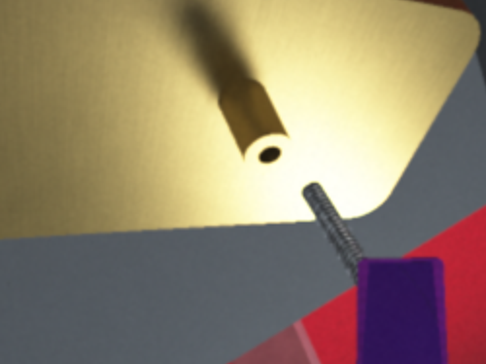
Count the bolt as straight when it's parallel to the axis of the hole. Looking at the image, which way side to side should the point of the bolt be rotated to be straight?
Right

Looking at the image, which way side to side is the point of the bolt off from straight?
Left

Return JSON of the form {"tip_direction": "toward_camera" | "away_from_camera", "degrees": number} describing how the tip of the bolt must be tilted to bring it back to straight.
{"tip_direction": "toward_camera", "degrees": 10}

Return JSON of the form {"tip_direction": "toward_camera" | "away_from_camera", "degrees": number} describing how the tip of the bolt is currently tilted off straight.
{"tip_direction": "away_from_camera", "degrees": 10}

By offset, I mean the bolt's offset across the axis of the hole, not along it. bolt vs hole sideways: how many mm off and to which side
3.6 mm, right
